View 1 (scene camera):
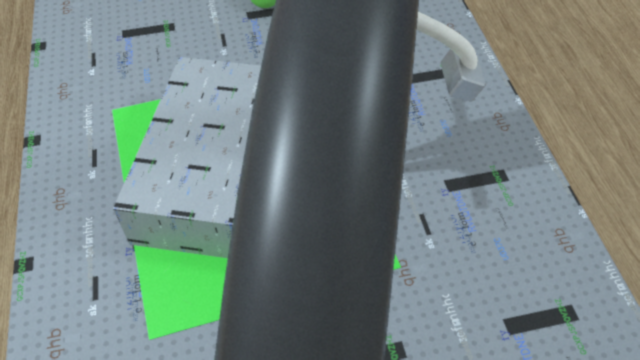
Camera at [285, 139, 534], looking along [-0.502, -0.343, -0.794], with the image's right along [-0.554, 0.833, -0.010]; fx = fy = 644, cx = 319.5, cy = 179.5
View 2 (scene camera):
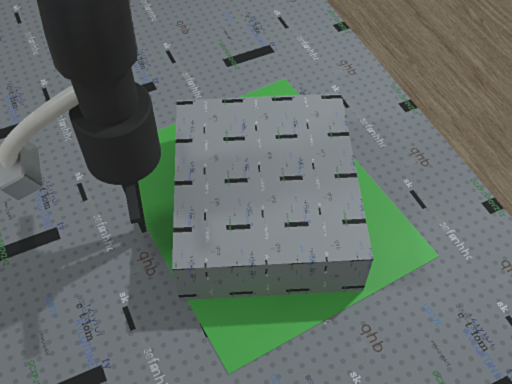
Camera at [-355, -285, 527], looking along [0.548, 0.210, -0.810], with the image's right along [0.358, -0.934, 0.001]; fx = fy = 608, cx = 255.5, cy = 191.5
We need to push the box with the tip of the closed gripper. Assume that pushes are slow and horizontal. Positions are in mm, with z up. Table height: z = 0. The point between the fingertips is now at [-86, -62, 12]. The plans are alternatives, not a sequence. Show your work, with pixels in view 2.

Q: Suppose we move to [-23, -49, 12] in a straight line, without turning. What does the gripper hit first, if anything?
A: Path of the gripper's tip: [143, 226] to [160, 176]
Height above the table: 12 mm to 12 mm
Nothing is in the way.
Answer: Nothing

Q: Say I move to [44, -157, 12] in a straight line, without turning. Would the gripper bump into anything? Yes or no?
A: Path of the gripper's tip: [143, 226] to [276, 158]
Height above the table: 12 mm to 12 mm
After 34 mm, a finger hits the box at [174, 192].
Answer: Yes

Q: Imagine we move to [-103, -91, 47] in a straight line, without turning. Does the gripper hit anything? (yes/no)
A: Path of the gripper's tip: [143, 226] to [157, 229]
Height above the table: 12 mm to 47 mm
Nothing is in the way.
Answer: no

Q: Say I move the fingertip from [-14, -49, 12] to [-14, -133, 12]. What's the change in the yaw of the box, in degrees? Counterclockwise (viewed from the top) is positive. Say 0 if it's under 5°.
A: Center of mass: [265, 190]
Path: [164, 170] to [236, 192]
The line of the push goes through the center of mass.
That leaves almost no lever to turn it.
Answer: 0

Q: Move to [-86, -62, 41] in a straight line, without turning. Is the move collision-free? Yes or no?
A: Path of the gripper's tip: [143, 226] to [138, 210]
Height above the table: 12 mm to 41 mm
Nothing is in the way.
Answer: Yes

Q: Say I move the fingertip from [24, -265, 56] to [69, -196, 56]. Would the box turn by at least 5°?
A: Center of mass: [265, 190]
Path: [375, 176] to [321, 125]
Looking along the push, its line passes 86 mm right of the center of mass.
Pushing on the right turns it counterclockwise.
Answer: Yes.

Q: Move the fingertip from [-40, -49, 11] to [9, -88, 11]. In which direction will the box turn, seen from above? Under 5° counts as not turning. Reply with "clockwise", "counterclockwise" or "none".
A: Center of mass: [265, 190]
Path: [153, 188] to [205, 165]
Looking along the push, its line passes 73 mm left of the center of mass.
Pushing on the left turns it clockwise.
Answer: clockwise
